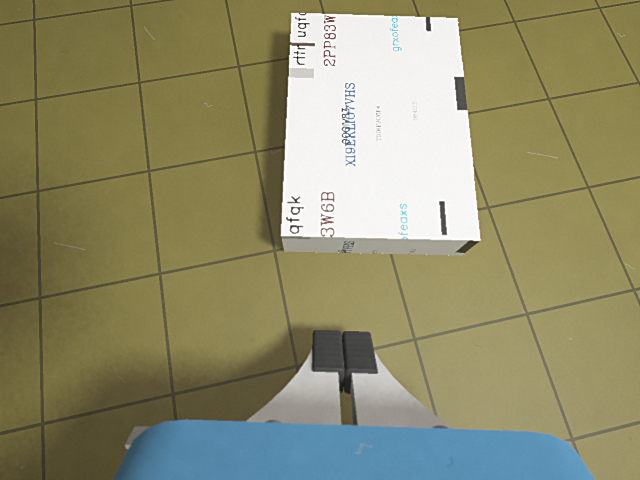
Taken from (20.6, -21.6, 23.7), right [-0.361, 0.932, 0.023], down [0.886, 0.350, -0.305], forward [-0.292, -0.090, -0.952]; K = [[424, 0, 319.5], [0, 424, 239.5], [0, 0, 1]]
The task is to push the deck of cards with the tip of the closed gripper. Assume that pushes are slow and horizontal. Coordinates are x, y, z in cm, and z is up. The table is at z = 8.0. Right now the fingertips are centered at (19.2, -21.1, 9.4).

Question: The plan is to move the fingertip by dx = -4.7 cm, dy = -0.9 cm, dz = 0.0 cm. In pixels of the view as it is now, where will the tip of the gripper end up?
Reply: (361, 209)

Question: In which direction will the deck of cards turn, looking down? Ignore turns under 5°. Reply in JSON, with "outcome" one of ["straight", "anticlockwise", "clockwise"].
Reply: {"outcome": "straight"}
